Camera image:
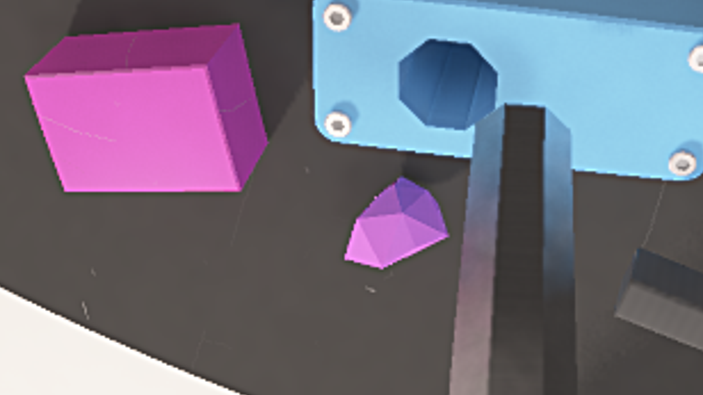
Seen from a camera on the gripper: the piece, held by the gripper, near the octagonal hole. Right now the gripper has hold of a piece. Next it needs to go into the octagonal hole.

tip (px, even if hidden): [521, 140]
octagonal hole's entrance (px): [447, 85]
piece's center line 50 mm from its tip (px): [513, 363]
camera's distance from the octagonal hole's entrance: 18.6 cm
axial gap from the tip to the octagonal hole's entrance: 17 mm
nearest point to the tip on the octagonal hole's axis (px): [433, 130]
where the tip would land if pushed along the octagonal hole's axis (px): [528, 94]

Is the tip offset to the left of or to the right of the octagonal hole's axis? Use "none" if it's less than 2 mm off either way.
right

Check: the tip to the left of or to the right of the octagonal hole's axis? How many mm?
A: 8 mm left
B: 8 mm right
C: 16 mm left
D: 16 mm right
D

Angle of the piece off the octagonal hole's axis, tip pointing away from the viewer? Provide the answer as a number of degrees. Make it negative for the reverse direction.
-7

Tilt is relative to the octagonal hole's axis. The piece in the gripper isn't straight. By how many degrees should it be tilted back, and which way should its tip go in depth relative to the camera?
7°, tip away from the camera

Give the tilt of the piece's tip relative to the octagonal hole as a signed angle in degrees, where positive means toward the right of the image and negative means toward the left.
-4°
